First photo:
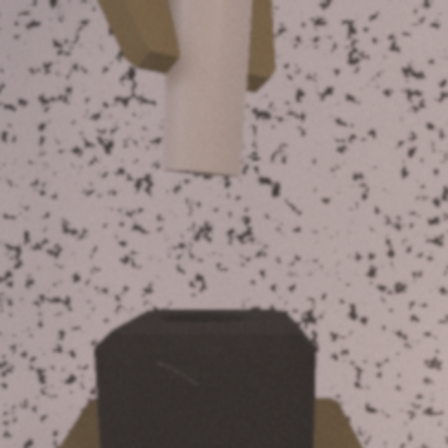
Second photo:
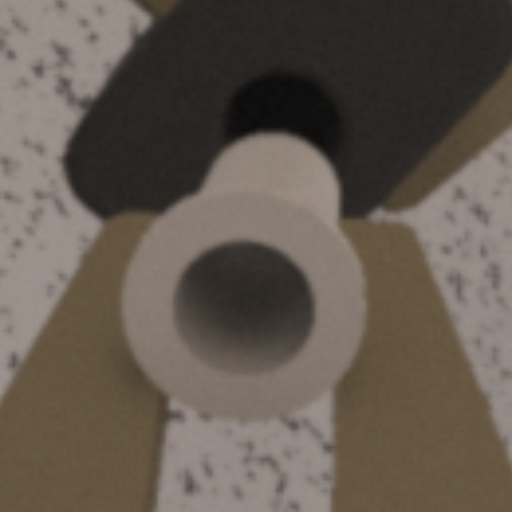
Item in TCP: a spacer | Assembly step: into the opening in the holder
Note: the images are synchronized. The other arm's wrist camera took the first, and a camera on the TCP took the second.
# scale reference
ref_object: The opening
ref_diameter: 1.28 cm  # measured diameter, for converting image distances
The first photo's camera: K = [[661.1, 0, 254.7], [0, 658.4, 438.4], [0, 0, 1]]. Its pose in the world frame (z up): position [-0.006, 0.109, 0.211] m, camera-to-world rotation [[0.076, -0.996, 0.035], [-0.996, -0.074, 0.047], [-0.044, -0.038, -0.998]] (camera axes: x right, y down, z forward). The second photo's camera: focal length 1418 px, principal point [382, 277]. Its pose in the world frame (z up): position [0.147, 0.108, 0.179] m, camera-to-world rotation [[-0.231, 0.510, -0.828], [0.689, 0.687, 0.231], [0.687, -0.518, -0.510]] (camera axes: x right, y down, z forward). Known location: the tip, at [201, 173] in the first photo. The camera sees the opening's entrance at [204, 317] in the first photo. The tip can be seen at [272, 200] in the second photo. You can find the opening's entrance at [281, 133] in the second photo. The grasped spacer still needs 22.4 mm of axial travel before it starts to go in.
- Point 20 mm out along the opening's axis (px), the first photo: [201, 189]
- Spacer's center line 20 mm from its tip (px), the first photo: [208, 27]
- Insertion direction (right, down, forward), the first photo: [0.00, 0.96, 0.27]
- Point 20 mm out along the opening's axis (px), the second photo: [272, 191]
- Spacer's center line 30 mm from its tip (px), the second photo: [248, 293]
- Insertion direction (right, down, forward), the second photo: [-0.03, -0.37, 0.93]
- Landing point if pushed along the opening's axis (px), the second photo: [281, 133]
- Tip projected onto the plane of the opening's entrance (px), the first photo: [203, 317]
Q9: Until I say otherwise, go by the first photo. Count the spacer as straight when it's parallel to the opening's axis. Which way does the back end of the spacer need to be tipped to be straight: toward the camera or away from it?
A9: The back end needs to be tipped away from the camera.
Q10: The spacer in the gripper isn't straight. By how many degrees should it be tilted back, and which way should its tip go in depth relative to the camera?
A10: 4.0°, tip toward the camera
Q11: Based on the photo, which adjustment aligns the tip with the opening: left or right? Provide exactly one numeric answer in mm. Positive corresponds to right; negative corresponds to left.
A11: 0.0
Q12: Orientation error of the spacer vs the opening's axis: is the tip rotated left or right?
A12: Left
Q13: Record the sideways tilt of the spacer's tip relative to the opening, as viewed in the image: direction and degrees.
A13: Left, 3.8°
